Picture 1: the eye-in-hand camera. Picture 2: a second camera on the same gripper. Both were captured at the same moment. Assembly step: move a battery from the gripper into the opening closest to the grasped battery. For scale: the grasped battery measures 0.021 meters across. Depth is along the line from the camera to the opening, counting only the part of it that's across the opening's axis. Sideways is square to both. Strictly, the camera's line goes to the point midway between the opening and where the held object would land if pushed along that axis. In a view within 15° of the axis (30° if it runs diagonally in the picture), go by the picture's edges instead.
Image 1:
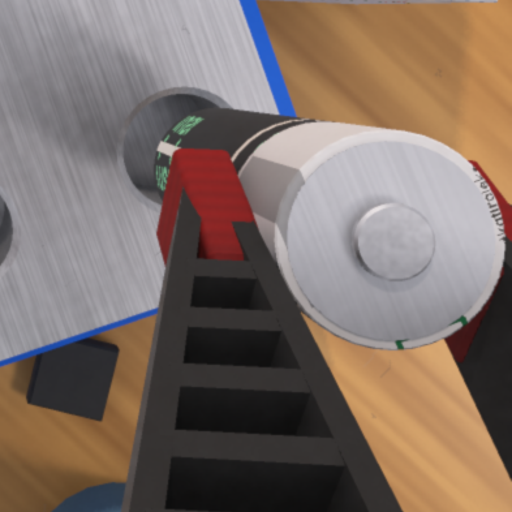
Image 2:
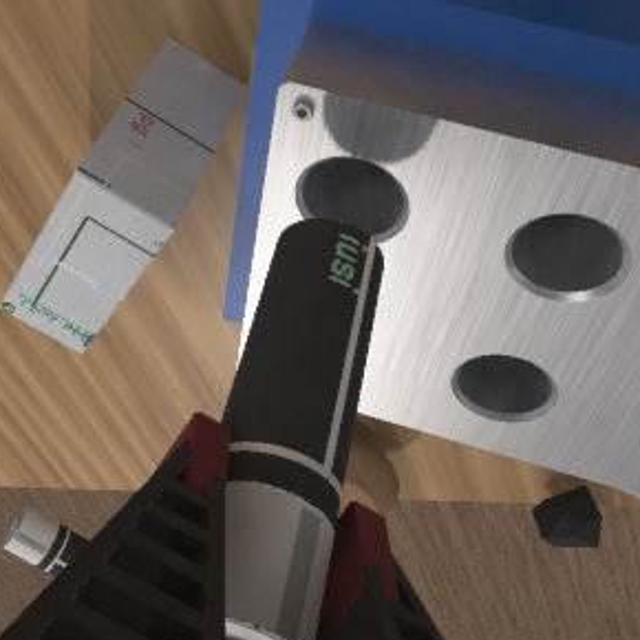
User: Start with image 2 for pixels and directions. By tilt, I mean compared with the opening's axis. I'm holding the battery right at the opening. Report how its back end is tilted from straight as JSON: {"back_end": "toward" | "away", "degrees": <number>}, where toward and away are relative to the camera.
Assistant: {"back_end": "away", "degrees": 4.7}

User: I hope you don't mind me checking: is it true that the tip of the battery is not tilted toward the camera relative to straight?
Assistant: No

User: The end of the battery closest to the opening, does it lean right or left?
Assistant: It leans left.

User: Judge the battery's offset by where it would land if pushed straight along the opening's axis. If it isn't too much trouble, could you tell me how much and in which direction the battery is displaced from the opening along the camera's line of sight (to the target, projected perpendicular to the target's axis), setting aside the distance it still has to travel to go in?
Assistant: 0.9 mm toward the camera

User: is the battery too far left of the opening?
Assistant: yes

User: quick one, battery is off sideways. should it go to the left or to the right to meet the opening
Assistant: to the right

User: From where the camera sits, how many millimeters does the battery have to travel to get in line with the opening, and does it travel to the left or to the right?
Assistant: 1.2 mm, to the right
